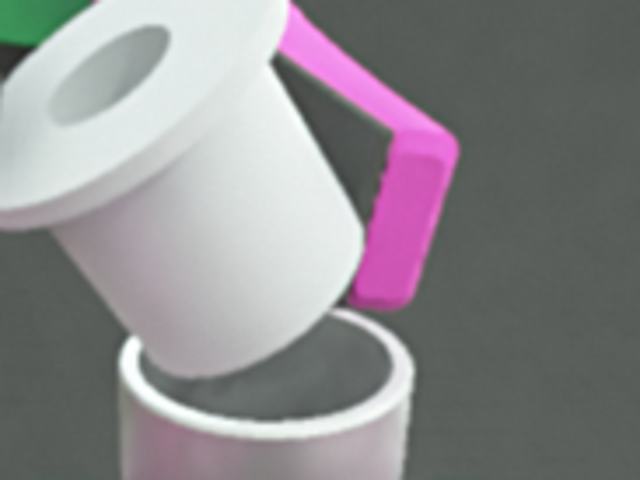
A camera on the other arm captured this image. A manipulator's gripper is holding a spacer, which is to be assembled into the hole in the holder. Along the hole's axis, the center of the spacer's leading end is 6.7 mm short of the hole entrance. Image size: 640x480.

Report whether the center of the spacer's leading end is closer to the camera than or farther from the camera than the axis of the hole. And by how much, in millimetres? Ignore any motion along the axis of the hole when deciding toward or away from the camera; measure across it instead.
farther, 0.5 mm

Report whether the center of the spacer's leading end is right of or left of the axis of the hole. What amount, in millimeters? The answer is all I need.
left, 1.5 mm

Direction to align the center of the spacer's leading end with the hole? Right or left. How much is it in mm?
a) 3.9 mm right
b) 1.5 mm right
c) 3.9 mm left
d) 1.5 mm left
b

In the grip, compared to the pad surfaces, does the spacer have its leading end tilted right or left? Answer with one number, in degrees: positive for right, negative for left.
45.1

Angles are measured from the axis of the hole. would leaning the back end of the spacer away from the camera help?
yes

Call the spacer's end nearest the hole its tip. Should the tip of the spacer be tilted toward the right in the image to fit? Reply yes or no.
no

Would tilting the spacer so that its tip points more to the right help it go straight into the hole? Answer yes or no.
no
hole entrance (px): (264, 358)
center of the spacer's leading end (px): (249, 284)
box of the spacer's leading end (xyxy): [145, 197, 361, 377]
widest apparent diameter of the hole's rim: 258 px
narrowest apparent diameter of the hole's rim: 119 px
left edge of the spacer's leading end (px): (145, 330)
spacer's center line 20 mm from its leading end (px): (122, 97)
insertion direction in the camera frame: [0.02, 0.83, 0.56]
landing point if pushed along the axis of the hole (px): (247, 355)
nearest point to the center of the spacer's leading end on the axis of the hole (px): (266, 287)
